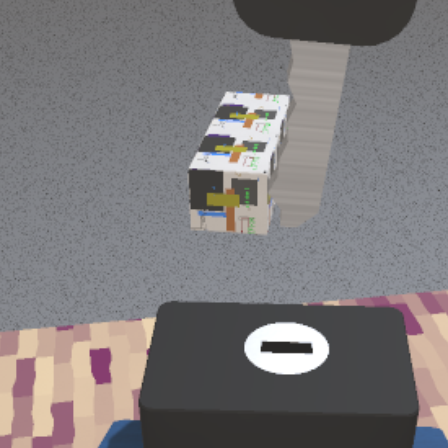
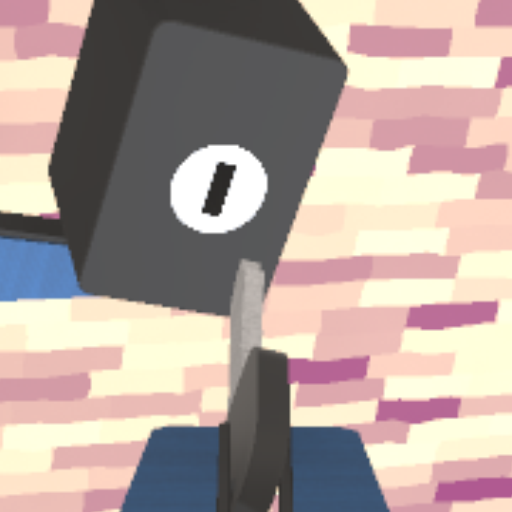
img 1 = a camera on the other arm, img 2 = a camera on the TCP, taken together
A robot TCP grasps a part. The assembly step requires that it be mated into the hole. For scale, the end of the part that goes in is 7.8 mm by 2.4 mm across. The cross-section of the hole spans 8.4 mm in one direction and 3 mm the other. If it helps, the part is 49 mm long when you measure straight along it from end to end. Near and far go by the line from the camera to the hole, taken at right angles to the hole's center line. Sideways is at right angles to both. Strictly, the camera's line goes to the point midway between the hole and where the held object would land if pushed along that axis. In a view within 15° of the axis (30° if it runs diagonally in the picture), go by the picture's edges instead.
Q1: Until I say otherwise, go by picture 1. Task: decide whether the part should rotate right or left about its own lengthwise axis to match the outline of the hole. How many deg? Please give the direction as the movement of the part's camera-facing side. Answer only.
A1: 3° left
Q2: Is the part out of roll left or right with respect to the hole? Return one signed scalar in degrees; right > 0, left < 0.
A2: 3
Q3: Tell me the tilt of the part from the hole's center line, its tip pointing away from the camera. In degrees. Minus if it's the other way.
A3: 13
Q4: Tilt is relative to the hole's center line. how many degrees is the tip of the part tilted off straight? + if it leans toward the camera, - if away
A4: -13°
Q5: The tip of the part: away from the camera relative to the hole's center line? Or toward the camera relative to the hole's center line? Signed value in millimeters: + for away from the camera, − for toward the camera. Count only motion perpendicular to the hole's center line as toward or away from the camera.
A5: -2
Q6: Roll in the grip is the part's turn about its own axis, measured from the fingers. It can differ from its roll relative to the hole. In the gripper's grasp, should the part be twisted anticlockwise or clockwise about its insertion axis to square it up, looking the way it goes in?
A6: Anticlockwise
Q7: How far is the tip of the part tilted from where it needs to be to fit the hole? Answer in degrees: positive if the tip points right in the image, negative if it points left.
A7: -5°
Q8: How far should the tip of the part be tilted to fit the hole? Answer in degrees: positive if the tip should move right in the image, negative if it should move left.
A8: +5°
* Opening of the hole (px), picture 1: [286, 347]
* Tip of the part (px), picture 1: [288, 221]
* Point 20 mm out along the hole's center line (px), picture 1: [290, 239]
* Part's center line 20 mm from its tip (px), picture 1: [306, 99]
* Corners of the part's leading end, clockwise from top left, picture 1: [279, 214], [295, 216], [296, 227], [280, 226]
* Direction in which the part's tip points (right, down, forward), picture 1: [-0.12, 0.61, 0.78]
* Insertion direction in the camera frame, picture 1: [-0.03, 0.77, 0.64]
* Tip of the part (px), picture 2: [248, 268]
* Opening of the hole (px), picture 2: [218, 189]
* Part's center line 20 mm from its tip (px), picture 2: [247, 358]
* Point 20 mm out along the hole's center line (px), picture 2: [251, 258]
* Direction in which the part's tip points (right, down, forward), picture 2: [0.02, -0.59, 0.81]
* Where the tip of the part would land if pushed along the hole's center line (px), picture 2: [209, 184]
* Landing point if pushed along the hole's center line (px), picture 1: [283, 353]
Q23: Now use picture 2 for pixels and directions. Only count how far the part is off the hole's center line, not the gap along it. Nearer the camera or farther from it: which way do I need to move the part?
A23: Farther from it.
